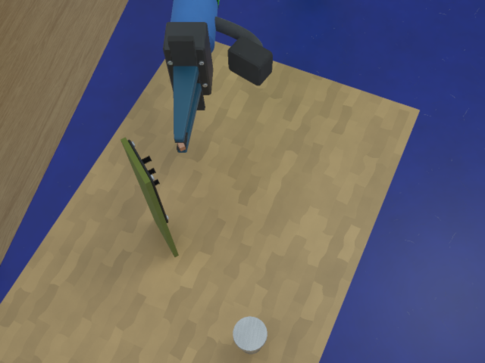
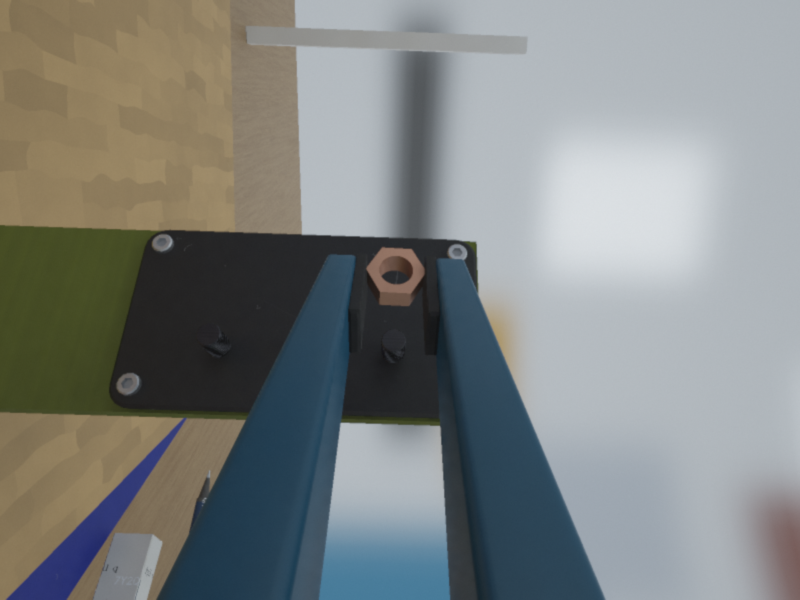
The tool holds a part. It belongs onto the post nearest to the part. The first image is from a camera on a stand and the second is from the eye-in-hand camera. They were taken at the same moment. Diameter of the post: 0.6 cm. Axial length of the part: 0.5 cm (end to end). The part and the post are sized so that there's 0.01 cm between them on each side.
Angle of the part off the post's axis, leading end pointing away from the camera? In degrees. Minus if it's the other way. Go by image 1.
5
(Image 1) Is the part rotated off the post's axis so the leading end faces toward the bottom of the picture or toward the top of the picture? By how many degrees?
Up, 3 degrees
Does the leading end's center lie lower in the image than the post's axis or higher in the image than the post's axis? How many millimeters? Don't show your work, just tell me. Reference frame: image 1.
Lower, 1.2 mm
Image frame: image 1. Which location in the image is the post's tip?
[150, 158]
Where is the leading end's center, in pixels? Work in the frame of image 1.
[178, 145]
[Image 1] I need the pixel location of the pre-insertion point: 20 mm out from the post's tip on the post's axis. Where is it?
[170, 148]
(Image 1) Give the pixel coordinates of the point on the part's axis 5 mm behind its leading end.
[183, 143]
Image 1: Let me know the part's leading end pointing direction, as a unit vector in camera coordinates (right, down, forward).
[-0.90, 0.41, -0.13]
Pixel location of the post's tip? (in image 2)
[393, 340]
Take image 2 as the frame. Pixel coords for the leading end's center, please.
[394, 284]
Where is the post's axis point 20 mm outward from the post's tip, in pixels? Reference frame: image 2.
[394, 306]
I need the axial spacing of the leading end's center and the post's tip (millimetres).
27.6 mm
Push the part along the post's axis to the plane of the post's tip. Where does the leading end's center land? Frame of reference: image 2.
[393, 335]
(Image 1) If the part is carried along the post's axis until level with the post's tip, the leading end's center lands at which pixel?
[151, 159]
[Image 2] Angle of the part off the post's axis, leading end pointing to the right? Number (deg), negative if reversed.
-2
